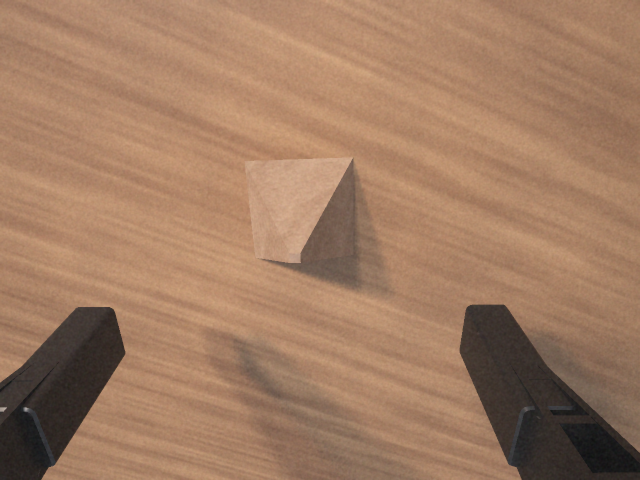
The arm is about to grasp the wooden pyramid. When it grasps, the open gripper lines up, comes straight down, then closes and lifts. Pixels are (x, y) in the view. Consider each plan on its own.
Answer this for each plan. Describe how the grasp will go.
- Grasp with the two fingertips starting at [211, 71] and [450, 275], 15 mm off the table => It slips out as the fingers close.
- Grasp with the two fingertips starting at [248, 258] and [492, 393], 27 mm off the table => A finger catches its edge, and pushes it aside.
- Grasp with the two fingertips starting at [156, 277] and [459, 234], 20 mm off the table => It's held firmly, and lifts cleanly.
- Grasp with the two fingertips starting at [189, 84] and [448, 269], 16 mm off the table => It slips out of the fingers as they lift.
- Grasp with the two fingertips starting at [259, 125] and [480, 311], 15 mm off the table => A finger catches its edge, and pushes it aside.
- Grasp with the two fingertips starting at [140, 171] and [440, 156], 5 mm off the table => It's held firmly, and lifts cleanly.
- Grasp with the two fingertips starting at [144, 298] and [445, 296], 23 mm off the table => The fingers miss it, and close on air.
